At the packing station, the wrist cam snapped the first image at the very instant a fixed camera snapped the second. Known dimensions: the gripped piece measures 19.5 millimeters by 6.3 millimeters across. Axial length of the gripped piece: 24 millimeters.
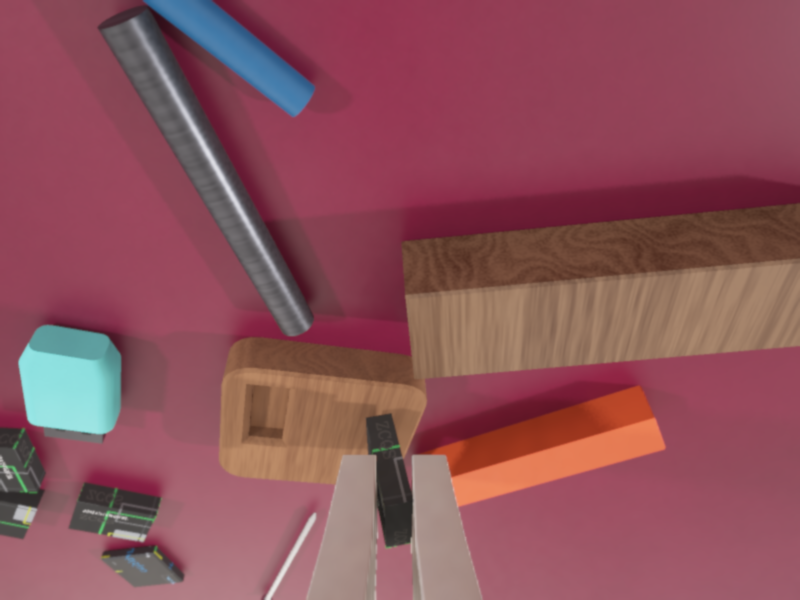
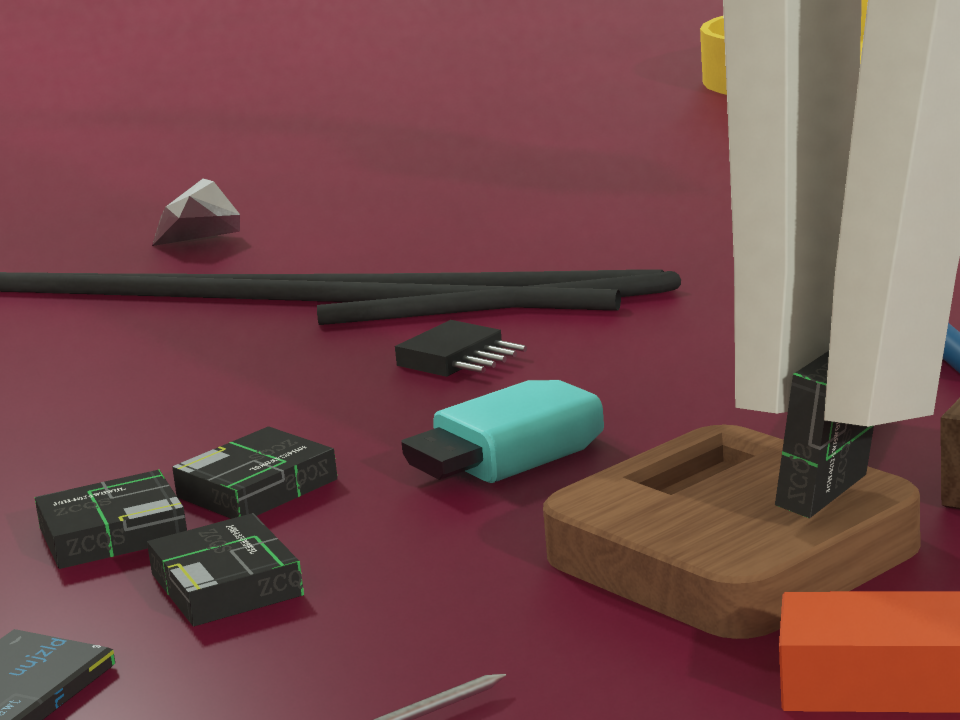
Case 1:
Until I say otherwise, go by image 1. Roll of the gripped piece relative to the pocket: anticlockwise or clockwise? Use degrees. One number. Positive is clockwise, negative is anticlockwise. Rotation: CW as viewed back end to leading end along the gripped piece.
-13
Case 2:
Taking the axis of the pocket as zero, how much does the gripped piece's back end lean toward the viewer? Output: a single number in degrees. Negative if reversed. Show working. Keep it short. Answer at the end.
Leading end at (379, 438)
20 mm back along its center line: (395, 511)
If it were straight, that would be at (381, 513)
The difference has a component of 1.5 px toward the viewer
At about 2.17 px/mm, that's 1.5 / 2.17 = 0.7 mm
Its back end leans asin(0.7 / 20) = 2° that way, so its leading end points away from the viewer
So: +2
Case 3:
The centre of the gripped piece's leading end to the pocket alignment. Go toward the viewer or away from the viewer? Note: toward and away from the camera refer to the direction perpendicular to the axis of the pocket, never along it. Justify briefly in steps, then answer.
Image 1: leading end at (379, 438), pocket at (267, 417)
Image 2: leading end at (821, 490), pocket at (697, 462)
Let g be the gap along the axis, d the offset away from image 1's camera, and s the offset to the right in image 1
s ≈ 27.9 mm
In image 1 it looks 2.3 mm out along the axis: 0.82 g + 0.57 d - 0.06 s = 2.3
In image 2 it looks -5.4 mm out along the axis: 0.92 g - 0.31 d - 0.25 s = -5.4
Solving: g = 2.7 mm, d = 3.0 mm
So: Toward
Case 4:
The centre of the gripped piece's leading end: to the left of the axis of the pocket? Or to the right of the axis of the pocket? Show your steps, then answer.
Leading end at (379, 438), pocket at (267, 417)
Gap along the axis ≈ 2.8 mm
Pushed straight in, it lands at (379, 428)
Its miss has a component of 111.8 px to the right
Scale that way ≈ 4.0 px/mm
Offset = 111.8 / 4.0 = 28.0 mm
So: Right
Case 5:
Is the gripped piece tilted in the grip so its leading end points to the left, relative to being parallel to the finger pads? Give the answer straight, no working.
Yes
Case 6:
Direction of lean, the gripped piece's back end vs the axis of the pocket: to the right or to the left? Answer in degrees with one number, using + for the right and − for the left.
+10
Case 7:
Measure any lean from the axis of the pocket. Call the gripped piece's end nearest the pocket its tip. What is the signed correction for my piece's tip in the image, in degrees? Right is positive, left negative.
10°
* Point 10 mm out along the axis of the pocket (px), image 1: (262, 453)
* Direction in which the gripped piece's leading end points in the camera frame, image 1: [-0.21, -0.66, 0.73]
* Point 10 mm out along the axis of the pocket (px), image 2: (694, 409)
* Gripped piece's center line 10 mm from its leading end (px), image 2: (829, 435)
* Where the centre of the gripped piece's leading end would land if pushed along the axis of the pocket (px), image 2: (821, 506)
